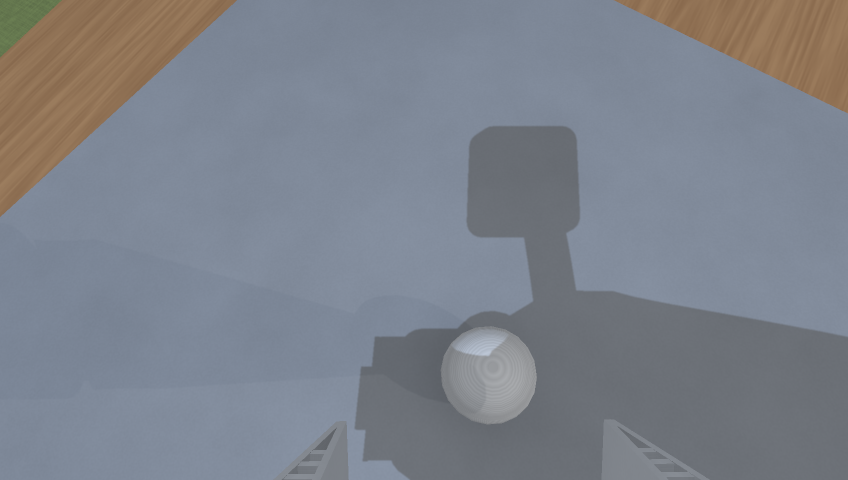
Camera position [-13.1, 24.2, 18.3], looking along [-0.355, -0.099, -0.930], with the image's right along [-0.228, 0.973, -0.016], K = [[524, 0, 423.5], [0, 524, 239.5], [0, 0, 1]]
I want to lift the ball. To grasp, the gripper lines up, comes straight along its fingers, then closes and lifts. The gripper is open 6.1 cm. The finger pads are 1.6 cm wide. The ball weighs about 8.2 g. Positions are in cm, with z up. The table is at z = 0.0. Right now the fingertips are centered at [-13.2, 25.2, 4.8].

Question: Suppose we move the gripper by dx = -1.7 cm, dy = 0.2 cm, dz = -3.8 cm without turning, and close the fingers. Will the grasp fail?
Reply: No

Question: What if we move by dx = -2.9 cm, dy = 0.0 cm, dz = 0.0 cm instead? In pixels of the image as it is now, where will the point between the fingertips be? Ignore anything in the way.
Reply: [495, 332]

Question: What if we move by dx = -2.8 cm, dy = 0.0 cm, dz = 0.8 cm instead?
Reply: [499, 330]

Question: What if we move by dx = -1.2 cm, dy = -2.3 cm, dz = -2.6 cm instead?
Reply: [401, 389]

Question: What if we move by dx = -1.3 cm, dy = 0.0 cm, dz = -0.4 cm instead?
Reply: [483, 398]

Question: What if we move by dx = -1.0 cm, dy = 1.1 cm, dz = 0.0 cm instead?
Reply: [524, 420]
